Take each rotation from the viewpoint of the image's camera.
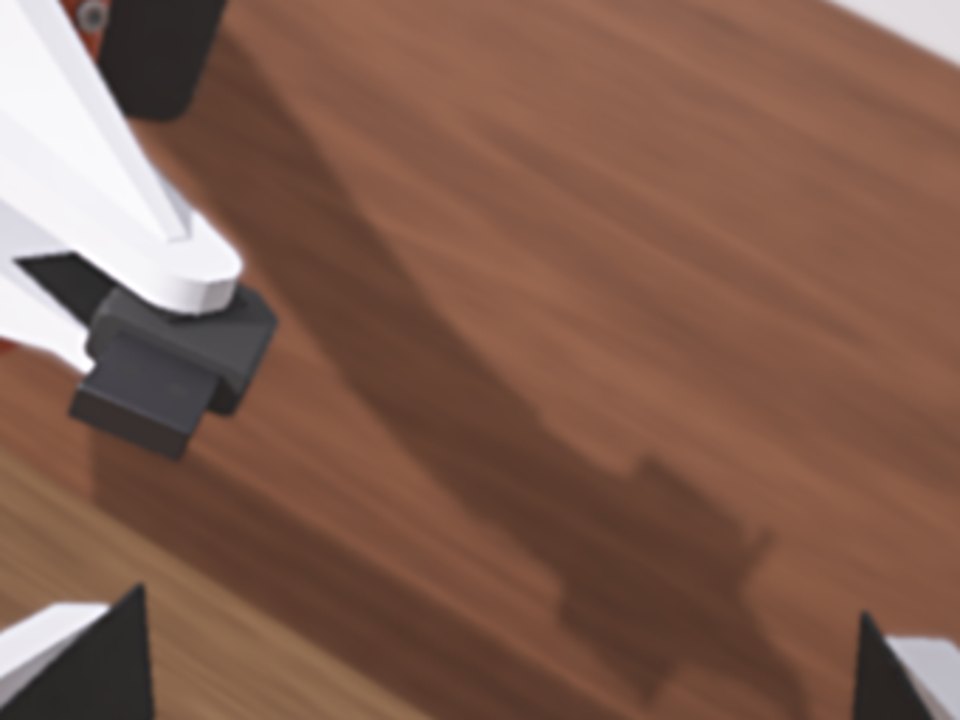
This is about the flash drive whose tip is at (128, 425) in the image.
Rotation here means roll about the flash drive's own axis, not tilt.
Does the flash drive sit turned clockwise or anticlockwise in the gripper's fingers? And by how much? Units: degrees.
5° clockwise
